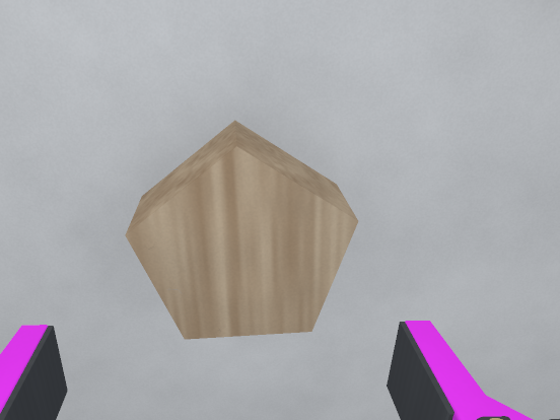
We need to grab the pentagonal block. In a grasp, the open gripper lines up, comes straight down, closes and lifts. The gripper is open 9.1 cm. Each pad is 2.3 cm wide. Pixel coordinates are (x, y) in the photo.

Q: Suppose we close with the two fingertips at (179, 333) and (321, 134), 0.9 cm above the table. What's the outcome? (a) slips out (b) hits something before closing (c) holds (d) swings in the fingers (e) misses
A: c
